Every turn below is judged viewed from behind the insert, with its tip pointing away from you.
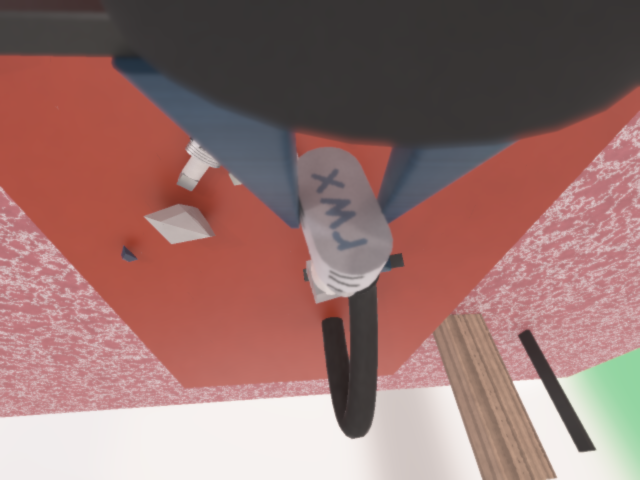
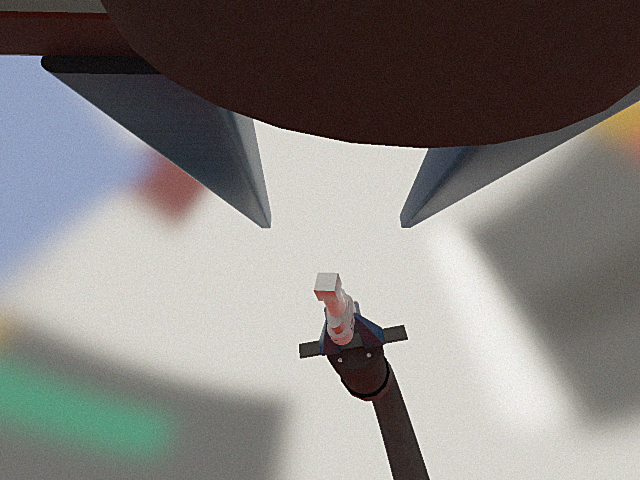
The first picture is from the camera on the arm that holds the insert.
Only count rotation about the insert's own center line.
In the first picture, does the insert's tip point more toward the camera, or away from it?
Away

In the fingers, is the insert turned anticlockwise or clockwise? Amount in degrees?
16° anticlockwise
